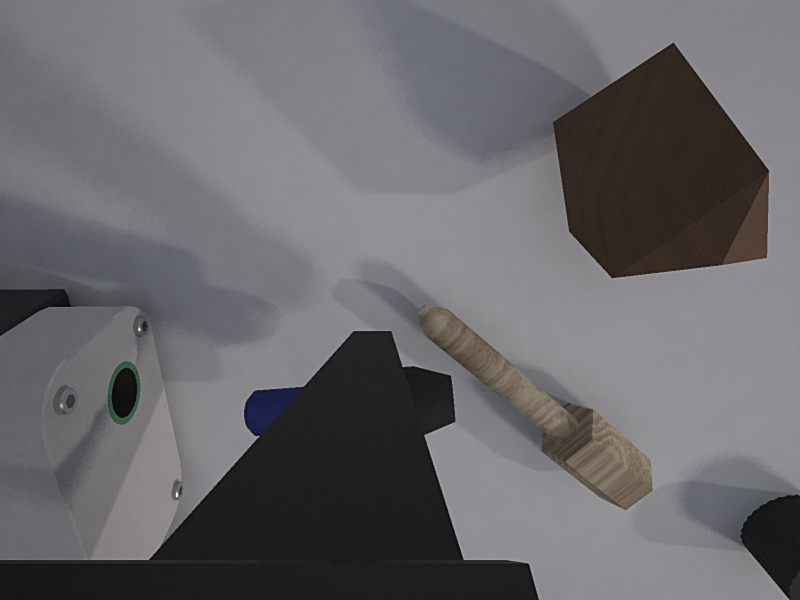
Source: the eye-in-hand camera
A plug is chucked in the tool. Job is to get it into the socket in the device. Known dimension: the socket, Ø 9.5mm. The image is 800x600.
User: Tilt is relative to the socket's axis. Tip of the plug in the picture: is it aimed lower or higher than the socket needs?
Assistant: lower
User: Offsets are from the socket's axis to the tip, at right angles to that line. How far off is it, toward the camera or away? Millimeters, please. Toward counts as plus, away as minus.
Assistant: -1.1 mm
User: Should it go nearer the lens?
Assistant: Yes
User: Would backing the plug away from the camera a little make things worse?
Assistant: Yes
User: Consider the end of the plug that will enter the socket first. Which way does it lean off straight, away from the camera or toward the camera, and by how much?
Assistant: Away from the camera, 8°
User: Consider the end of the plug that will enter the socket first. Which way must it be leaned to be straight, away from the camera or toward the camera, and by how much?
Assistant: Toward the camera, 8°
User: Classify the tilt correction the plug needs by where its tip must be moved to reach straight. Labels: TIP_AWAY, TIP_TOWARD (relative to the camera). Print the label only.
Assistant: TIP_TOWARD
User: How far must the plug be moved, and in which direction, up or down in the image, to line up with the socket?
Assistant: 4.5 mm up
